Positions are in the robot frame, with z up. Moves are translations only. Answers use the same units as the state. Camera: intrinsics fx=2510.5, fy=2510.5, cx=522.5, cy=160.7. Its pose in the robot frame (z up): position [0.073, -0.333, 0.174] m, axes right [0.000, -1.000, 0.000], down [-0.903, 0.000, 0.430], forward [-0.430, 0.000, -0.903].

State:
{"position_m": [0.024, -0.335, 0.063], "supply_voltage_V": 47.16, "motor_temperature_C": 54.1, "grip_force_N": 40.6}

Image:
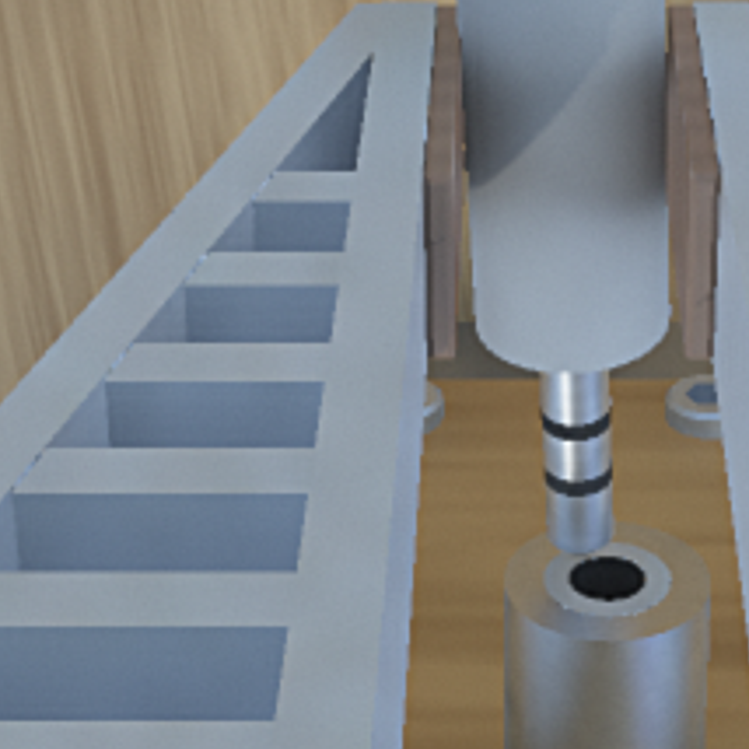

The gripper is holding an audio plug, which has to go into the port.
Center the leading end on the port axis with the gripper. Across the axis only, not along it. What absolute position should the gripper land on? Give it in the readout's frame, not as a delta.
[0.024, -0.336, 0.064]
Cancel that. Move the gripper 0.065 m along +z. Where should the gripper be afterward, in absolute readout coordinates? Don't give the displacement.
[0.024, -0.335, 0.128]
